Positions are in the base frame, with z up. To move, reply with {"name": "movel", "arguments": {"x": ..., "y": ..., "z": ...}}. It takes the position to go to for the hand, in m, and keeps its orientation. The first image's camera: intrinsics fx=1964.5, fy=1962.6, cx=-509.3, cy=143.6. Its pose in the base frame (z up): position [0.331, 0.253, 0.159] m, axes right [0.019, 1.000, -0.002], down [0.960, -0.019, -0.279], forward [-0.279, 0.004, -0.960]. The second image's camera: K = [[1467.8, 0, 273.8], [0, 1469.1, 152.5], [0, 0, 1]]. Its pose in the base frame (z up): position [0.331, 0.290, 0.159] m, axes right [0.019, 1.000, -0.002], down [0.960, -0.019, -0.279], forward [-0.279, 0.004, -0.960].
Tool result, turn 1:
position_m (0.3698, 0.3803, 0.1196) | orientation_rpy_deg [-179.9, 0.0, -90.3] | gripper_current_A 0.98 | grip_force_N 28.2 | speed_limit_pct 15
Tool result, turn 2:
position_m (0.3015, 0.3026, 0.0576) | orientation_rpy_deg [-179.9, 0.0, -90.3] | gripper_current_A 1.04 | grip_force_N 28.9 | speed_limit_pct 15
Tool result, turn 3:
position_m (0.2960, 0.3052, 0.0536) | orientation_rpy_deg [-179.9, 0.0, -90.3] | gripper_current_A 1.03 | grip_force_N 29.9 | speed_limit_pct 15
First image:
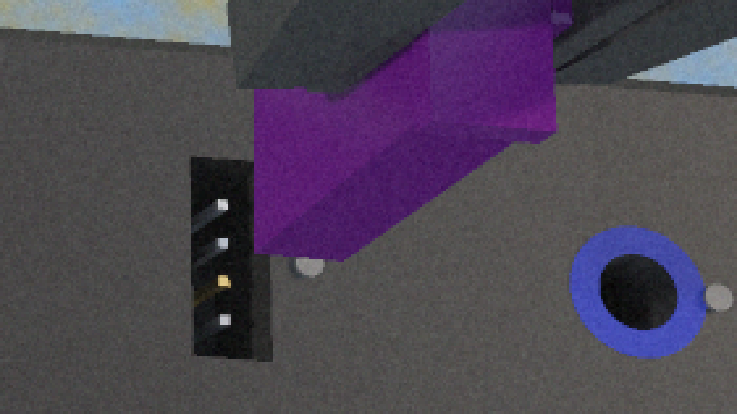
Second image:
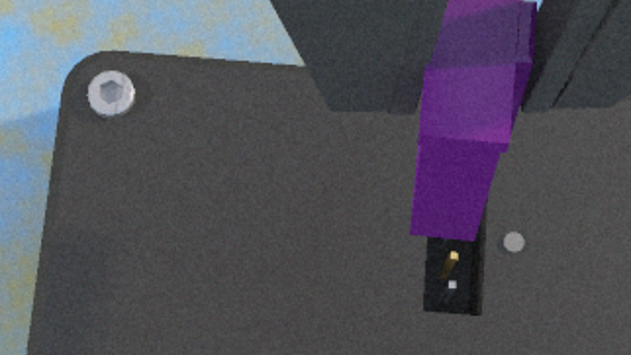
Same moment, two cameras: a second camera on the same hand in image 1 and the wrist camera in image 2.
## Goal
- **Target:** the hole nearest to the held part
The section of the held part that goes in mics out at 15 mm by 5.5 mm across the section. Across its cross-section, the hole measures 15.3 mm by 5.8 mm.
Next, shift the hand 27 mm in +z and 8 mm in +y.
{"name": "movel", "arguments": {"x": 0.2960, "y": 0.3132, "z": 0.0806}}

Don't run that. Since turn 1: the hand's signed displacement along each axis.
(-0.0738, -0.0751, -0.0660)
